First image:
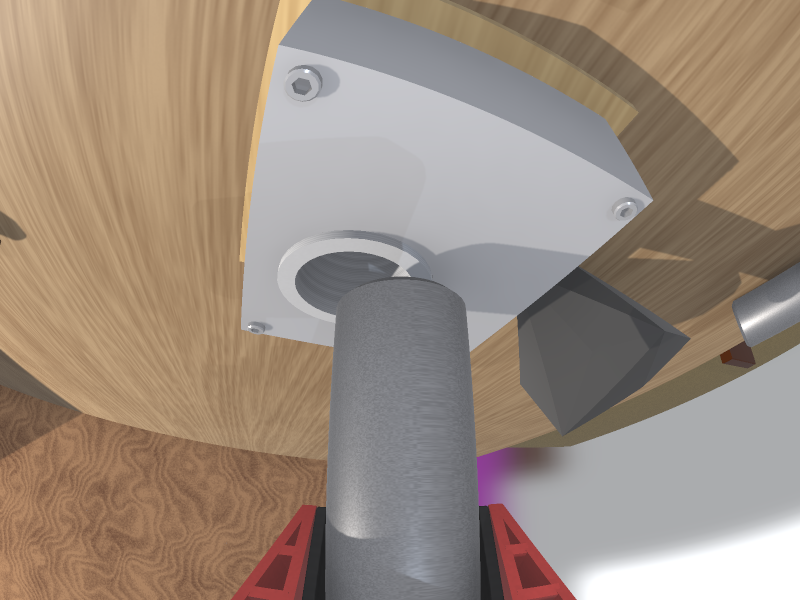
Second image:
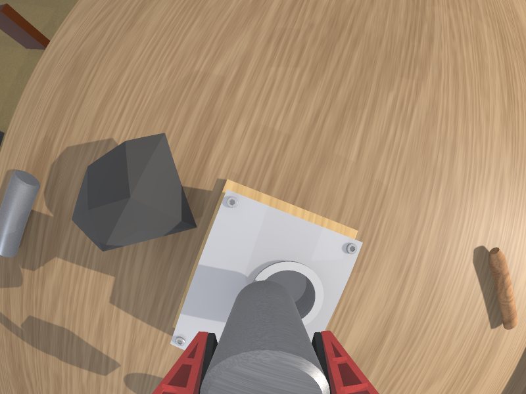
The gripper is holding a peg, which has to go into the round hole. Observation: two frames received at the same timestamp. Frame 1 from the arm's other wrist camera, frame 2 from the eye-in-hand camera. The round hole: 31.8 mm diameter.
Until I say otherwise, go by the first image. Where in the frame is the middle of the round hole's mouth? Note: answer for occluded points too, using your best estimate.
(354, 289)
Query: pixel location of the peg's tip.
(401, 306)
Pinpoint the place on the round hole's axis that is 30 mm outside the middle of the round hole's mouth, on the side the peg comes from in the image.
(346, 398)
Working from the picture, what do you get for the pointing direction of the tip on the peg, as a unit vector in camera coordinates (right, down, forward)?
[0.00, -0.88, 0.48]
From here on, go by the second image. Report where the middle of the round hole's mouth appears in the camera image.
(287, 297)
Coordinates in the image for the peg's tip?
(264, 308)
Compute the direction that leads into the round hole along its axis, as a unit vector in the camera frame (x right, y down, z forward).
[-0.01, 0.06, 1.00]
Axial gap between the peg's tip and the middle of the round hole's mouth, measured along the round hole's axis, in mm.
7.2 mm
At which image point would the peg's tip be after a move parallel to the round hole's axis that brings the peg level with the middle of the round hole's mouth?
(264, 303)
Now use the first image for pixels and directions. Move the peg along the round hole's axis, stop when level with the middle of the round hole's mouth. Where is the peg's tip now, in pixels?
(401, 282)
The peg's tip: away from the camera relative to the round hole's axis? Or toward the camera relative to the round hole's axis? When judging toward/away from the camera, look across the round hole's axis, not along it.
toward
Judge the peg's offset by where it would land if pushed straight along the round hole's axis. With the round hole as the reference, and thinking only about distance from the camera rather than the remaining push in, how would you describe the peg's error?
Closer to the camera than the target
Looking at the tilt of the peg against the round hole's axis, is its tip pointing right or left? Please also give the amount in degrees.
left, 0.7 deg
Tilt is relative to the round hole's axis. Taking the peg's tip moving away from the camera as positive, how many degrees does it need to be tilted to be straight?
2.8°
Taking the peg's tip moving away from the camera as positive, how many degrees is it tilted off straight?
-2.8°
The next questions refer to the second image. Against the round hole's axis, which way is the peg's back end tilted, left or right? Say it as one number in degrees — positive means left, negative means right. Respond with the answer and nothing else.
0.1
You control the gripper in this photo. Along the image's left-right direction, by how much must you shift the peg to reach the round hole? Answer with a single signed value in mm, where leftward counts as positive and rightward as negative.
-12.8 mm
